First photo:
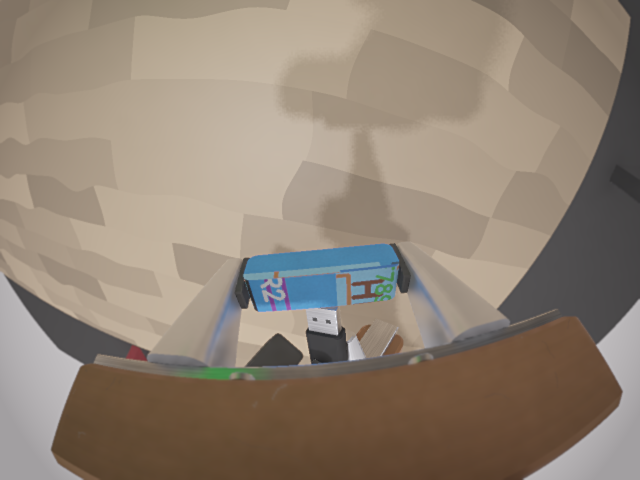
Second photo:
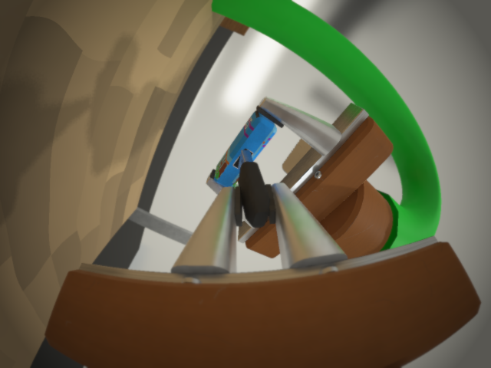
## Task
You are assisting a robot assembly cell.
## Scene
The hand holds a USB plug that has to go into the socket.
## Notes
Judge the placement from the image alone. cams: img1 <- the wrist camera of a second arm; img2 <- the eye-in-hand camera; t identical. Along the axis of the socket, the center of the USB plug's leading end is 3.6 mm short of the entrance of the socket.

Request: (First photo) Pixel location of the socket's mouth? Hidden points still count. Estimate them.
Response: [327, 298]
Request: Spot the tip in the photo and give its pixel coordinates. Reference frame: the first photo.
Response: [322, 304]
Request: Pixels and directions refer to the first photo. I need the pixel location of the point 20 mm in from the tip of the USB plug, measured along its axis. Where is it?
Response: [326, 344]
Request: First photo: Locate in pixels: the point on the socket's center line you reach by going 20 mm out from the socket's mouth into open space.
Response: [330, 333]
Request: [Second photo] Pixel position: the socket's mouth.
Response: [242, 159]
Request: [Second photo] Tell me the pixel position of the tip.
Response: [243, 159]
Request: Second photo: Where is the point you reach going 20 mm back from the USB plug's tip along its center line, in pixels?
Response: [250, 184]
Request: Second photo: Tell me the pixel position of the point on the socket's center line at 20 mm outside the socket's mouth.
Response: [243, 180]
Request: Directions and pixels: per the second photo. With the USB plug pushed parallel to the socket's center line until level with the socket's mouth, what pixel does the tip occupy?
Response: [243, 156]
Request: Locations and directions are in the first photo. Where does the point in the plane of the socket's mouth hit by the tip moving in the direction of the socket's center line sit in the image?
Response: [321, 297]
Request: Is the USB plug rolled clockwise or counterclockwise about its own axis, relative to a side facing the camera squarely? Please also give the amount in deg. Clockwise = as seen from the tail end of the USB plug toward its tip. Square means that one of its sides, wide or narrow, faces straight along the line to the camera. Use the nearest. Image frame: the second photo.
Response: 22° clockwise
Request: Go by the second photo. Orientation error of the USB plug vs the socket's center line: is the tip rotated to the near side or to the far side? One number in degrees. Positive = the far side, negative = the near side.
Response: -6
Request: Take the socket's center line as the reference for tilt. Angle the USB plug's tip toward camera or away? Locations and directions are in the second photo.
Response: away
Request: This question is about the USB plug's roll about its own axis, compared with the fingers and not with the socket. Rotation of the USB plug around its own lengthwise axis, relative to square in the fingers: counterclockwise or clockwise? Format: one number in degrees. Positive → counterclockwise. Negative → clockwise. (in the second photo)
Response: -15
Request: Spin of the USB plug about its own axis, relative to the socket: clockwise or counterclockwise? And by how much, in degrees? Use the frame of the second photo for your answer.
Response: 24° counterclockwise
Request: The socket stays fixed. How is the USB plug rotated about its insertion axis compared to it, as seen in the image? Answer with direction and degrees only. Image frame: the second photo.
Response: counterclockwise 24 degrees
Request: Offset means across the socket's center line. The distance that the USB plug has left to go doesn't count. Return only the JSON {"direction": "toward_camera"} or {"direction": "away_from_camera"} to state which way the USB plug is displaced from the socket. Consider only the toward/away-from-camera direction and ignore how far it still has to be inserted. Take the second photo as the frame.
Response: {"direction": "toward_camera"}
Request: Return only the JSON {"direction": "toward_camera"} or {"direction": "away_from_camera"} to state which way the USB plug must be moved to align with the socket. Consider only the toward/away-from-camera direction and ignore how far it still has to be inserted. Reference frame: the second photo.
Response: {"direction": "away_from_camera"}
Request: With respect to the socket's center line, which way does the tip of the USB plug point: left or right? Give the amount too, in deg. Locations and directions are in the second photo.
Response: 8° left
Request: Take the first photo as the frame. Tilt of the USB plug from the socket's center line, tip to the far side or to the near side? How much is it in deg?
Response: 11° to the far side
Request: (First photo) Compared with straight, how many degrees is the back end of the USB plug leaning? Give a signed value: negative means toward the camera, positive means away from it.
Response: -11°
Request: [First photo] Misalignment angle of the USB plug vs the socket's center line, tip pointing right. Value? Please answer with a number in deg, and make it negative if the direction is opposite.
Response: 0
